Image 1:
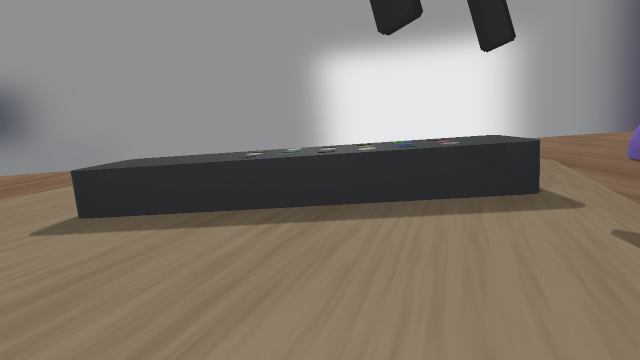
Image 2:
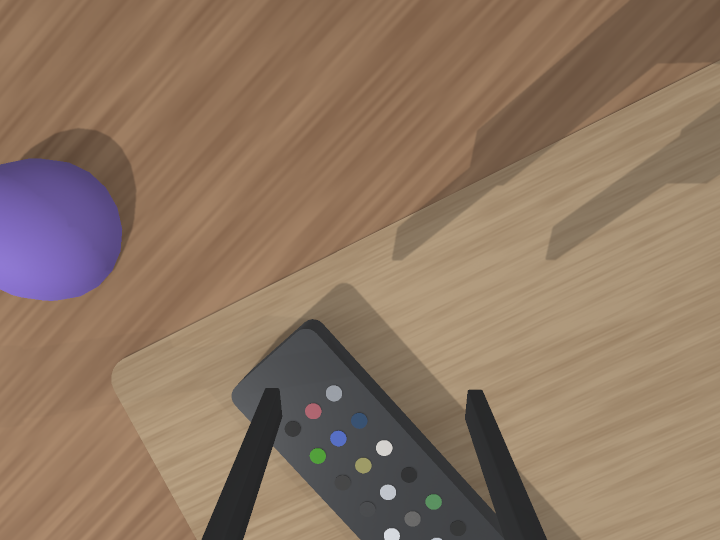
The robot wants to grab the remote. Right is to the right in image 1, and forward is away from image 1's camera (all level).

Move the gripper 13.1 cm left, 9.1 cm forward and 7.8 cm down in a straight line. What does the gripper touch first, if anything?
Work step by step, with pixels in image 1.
Path of the gripper's tip: [458, 38] to [184, 226]
Height above the table: 5.4 cm to -2.4 cm
After 7.8 cm, a finger hits the remote at [228, 159].
Answer: The remote
